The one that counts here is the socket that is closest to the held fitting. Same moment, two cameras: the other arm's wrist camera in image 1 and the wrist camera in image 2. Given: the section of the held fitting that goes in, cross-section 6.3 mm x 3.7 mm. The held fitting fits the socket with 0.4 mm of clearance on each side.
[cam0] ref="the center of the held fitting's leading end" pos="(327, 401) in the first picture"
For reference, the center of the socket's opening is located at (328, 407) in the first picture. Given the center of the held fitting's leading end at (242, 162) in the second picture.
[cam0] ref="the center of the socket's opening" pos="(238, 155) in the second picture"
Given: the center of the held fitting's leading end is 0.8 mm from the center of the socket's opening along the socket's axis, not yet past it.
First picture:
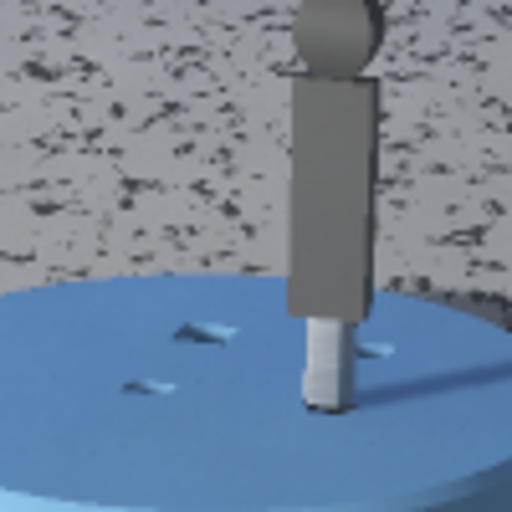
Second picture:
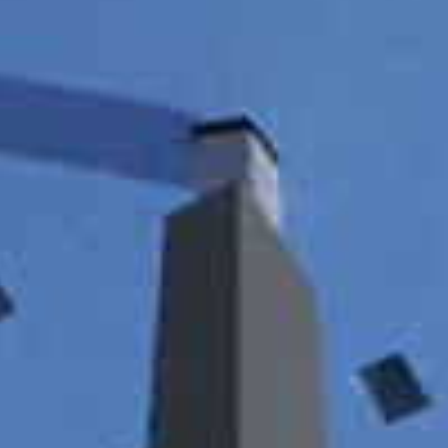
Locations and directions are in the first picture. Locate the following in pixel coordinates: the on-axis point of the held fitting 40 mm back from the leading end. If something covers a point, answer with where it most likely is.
(337, 90)
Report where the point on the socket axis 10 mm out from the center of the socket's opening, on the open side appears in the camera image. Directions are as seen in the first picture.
(331, 333)
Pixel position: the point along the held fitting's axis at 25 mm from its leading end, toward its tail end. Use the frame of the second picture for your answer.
(242, 384)
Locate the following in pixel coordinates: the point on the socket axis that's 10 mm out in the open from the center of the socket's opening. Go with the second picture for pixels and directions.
(238, 231)
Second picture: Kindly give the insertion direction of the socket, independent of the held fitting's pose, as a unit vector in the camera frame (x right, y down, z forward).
[0.00, -0.68, 0.73]
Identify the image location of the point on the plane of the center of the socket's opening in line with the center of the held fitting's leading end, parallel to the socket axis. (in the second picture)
(242, 156)
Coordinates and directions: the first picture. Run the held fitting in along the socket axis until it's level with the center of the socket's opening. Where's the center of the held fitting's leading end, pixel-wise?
(326, 407)
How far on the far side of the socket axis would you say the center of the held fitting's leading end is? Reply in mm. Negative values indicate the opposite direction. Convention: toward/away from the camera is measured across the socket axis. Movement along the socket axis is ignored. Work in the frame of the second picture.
0.1
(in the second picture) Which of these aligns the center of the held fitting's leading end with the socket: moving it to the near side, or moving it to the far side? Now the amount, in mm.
Near side, 0.1 mm
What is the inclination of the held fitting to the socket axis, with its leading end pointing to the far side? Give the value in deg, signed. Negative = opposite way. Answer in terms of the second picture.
0
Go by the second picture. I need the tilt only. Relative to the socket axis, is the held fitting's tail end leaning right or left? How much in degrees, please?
0°
